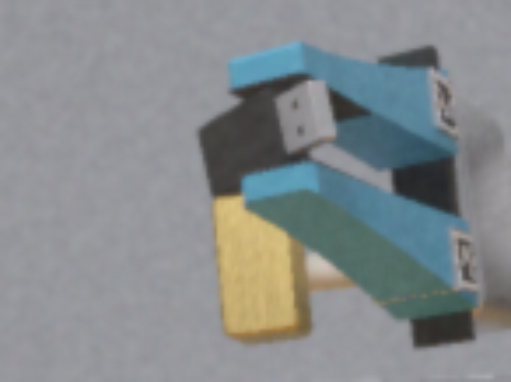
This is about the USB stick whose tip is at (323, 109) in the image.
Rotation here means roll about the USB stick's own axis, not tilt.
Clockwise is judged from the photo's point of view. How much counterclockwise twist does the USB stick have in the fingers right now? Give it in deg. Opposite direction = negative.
7
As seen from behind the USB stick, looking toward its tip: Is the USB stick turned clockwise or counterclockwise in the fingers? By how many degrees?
Clockwise, 7 deg
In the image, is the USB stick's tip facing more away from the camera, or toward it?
Toward
